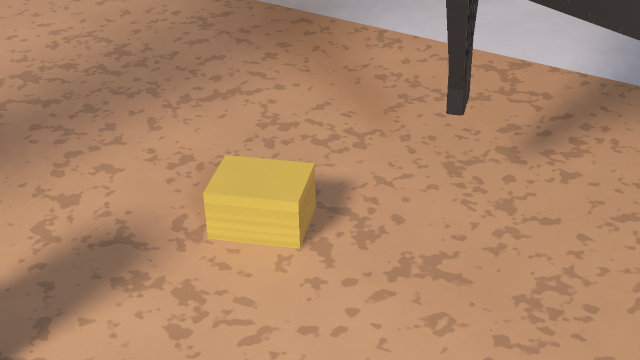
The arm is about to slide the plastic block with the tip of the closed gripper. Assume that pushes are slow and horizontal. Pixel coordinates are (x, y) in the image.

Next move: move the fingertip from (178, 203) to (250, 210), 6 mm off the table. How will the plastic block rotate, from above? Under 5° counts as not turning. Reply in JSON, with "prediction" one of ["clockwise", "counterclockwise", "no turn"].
{"prediction": "no turn"}
